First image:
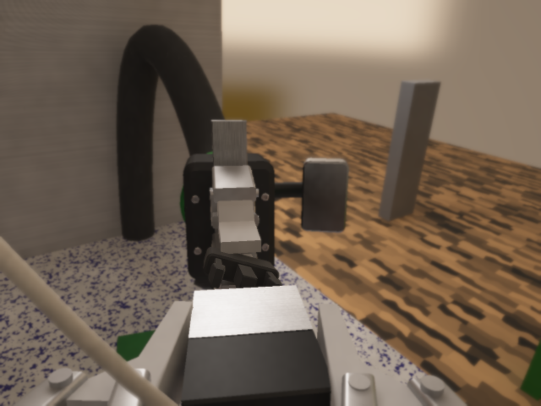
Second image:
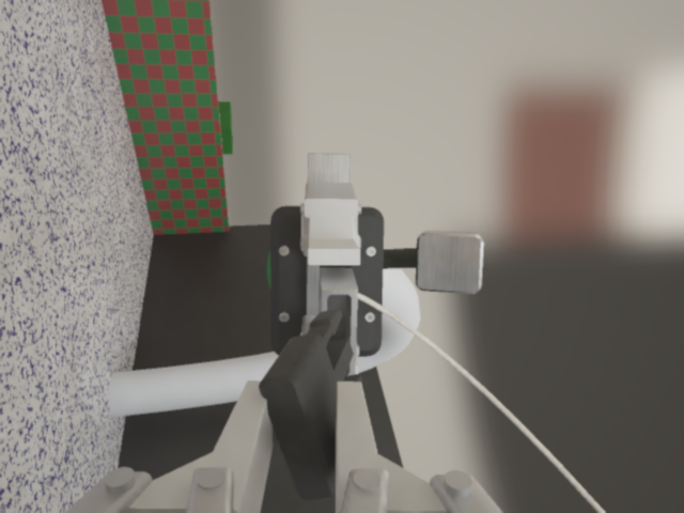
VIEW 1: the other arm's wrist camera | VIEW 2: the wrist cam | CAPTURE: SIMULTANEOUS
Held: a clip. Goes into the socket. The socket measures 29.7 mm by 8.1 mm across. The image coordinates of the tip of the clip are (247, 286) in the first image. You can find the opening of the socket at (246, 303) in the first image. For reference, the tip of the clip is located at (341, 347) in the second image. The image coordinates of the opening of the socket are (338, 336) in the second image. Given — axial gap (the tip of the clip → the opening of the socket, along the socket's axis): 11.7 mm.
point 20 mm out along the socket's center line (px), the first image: (242, 276)
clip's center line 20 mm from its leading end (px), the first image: (243, 275)
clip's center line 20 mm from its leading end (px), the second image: (326, 379)
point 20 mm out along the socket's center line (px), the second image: (342, 363)
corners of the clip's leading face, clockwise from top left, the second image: (319, 312), (339, 307), (362, 381), (342, 384)
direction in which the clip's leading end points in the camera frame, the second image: [0.21, -0.27, 0.94]
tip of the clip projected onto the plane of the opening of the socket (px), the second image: (339, 332)
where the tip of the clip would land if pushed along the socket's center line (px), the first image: (250, 302)

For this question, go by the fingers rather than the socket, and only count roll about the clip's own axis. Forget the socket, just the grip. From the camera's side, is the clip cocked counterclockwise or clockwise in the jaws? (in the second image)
counterclockwise

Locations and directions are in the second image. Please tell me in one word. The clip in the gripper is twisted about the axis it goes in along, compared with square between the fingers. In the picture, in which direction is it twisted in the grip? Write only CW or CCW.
CCW

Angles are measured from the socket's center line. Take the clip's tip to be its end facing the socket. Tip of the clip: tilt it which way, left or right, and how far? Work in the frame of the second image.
15° to the left

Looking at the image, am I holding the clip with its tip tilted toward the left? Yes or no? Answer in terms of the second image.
No

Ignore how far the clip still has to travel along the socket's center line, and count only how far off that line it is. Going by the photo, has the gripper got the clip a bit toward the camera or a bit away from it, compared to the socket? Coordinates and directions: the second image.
A bit toward the camera, 1.3 mm.

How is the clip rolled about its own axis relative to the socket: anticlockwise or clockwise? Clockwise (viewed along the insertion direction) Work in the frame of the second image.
anticlockwise

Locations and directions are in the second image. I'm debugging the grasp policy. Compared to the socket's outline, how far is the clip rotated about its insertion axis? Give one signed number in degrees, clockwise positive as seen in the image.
-18°

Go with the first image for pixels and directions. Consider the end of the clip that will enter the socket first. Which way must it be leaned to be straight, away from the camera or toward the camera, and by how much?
Away from the camera, 15°

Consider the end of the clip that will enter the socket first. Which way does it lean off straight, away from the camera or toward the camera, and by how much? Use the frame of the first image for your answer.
Toward the camera, 15°

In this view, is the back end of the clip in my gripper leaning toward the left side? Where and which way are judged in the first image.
Yes

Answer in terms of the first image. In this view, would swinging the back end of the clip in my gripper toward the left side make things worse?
Yes

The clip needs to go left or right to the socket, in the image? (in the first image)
Left

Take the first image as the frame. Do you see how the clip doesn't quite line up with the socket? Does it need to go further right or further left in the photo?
It needs to go further left.
